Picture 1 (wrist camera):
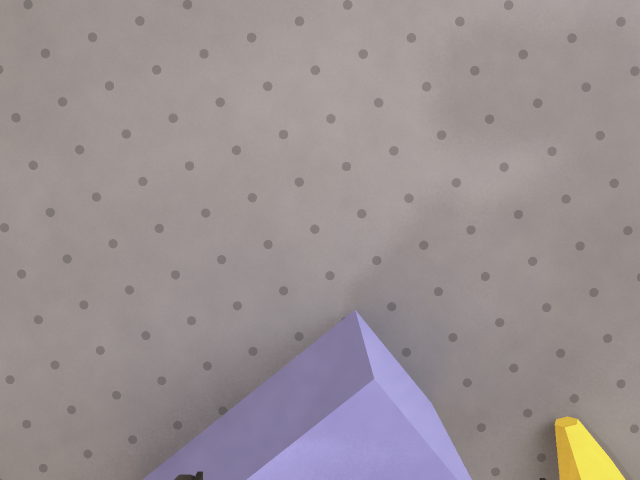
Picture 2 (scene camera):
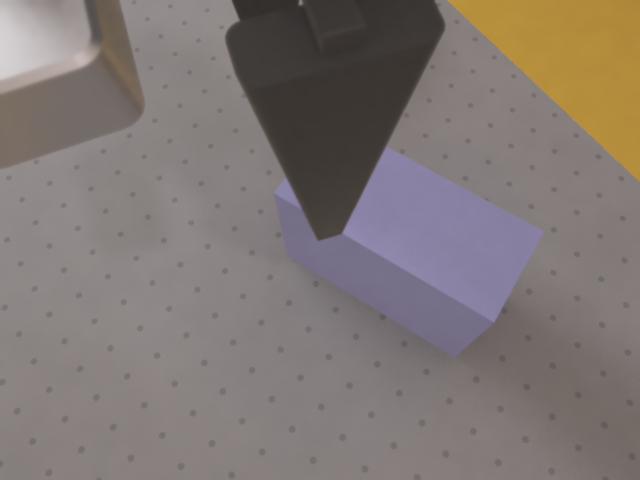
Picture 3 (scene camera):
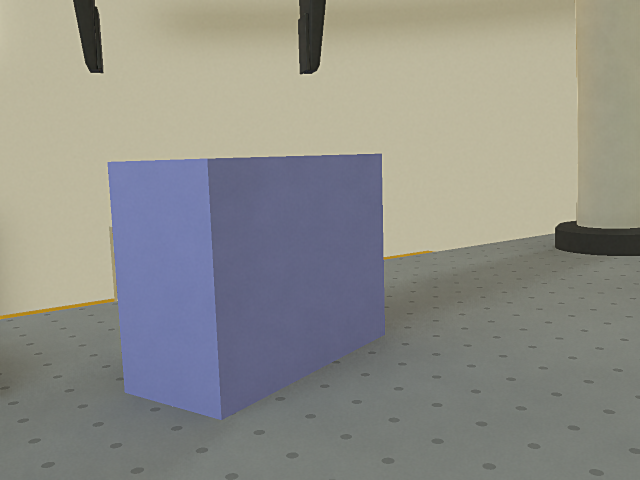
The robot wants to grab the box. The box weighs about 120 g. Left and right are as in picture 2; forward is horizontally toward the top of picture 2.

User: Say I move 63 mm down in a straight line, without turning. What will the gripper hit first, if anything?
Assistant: Nothing
